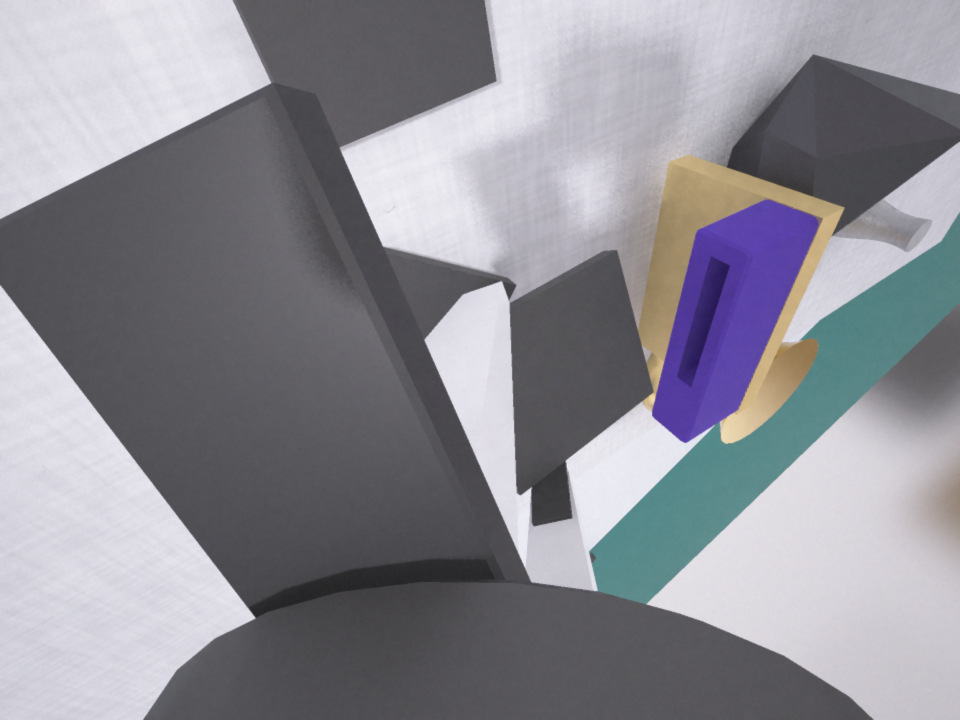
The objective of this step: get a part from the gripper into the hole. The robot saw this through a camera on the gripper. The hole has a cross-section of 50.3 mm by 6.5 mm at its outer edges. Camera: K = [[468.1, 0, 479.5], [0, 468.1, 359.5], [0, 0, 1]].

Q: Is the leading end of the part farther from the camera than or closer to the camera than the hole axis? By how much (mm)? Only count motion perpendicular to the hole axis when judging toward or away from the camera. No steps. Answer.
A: farther, 2 mm
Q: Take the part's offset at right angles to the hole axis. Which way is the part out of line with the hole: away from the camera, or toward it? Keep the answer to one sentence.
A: It is out of line away from the camera.
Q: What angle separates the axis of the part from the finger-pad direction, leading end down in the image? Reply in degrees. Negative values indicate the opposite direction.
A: 0
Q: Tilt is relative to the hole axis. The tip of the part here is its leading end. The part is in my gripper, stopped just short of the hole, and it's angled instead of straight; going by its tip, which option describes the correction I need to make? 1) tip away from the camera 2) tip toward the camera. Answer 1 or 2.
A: 2
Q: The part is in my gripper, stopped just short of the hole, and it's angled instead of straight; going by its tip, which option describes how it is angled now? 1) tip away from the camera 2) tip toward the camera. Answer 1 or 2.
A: 1
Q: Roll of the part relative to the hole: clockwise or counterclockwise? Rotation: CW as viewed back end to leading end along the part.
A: counterclockwise
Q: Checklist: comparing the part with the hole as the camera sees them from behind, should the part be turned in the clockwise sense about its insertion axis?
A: Yes
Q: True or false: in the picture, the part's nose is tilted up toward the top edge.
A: True
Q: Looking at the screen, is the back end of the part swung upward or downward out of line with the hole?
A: downward
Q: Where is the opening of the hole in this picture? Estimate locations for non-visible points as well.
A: x=700, y=328
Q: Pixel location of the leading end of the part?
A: x=630, y=324
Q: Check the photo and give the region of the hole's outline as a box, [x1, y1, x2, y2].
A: [676, 255, 730, 387]
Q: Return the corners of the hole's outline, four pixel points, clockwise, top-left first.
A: x=710, y=255, x=730, y=265, x=691, y=387, x=676, y=376
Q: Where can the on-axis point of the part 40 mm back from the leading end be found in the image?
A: x=536, y=387
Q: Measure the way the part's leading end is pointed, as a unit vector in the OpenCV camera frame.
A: [0.79, -0.47, 0.39]
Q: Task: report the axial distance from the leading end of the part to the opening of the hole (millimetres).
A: 21 mm
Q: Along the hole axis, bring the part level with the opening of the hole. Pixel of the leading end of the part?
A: x=677, y=300
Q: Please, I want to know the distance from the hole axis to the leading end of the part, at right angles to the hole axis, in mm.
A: 12 mm
